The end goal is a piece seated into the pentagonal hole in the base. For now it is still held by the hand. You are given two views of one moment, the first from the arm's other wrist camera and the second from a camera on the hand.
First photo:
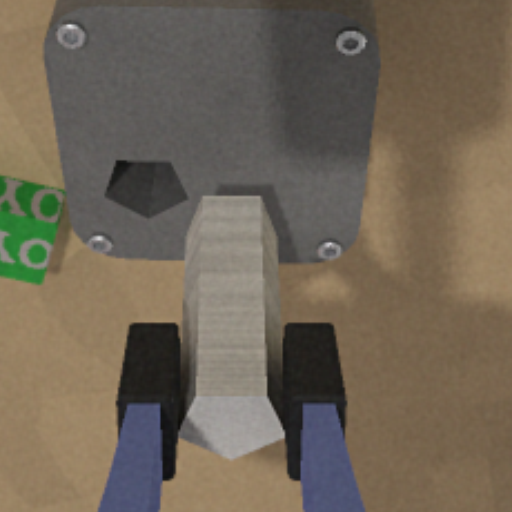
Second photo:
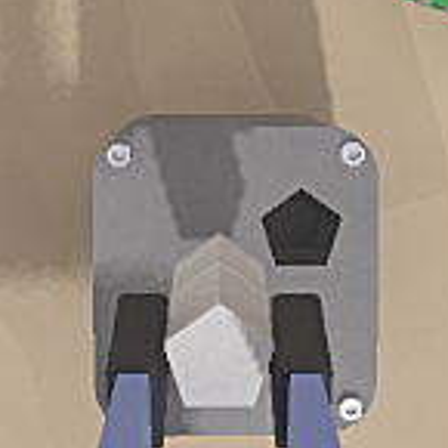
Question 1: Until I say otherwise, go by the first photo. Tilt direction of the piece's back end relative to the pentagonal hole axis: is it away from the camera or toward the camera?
Toward

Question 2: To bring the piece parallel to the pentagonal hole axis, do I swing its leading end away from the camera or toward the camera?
Toward

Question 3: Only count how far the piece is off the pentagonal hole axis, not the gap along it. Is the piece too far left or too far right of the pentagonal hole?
right

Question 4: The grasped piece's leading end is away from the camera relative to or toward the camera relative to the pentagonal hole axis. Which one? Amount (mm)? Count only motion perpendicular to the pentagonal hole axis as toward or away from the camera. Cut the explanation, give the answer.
Toward, 7.7 mm

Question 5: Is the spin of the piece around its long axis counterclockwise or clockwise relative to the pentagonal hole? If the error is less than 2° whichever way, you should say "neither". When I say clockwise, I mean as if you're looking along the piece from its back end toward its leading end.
neither

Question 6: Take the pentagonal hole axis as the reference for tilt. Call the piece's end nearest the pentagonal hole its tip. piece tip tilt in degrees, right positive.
-2

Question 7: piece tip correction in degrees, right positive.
2

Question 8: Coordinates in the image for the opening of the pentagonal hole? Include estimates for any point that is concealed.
(145, 187)

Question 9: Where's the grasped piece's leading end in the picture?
(231, 225)

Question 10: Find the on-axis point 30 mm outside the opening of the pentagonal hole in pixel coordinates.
(127, 314)

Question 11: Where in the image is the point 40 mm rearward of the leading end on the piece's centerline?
(231, 416)

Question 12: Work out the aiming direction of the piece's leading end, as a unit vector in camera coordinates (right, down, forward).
[0.00, -0.63, 0.77]

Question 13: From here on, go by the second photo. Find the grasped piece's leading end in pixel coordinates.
(219, 277)

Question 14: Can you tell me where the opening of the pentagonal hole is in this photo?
(301, 230)

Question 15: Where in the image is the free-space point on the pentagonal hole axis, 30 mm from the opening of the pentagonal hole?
(322, 260)

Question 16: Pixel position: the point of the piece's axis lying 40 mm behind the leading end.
(219, 356)

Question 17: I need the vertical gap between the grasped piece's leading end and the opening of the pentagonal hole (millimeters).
14.6 mm

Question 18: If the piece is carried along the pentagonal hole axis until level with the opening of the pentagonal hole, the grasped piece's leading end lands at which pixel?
(216, 261)

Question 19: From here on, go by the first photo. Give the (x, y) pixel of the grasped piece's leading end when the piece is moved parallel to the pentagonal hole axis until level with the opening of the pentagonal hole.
(234, 167)

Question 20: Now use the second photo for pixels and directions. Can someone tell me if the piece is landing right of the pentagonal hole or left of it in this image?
It's landing left of it.

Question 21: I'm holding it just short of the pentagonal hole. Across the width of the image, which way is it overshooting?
To the left.
